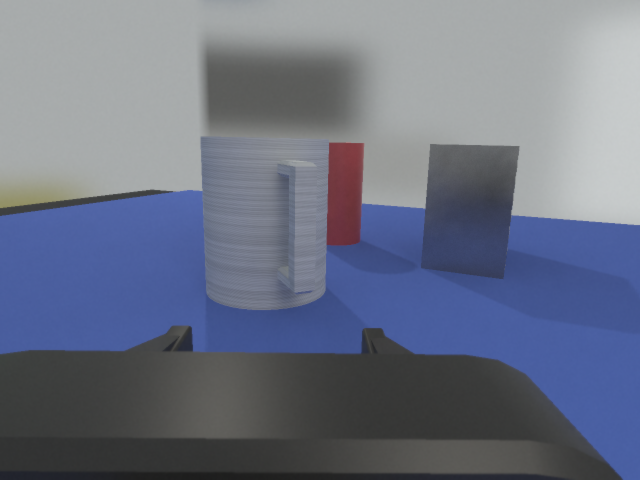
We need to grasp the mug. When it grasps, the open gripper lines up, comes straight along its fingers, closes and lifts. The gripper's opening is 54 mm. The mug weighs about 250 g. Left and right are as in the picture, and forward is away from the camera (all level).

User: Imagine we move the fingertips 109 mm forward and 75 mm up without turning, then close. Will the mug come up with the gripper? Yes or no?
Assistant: No

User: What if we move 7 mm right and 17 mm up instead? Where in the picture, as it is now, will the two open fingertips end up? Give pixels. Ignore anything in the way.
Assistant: [214, 288] and [387, 291]

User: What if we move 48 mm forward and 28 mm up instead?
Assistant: [222, 225] and [353, 227]

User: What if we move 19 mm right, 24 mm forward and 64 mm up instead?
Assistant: [260, 135] and [417, 139]

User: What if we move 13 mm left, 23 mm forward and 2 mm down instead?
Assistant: [176, 317] and [321, 319]

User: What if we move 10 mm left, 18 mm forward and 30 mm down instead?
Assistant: [182, 390] and [326, 392]
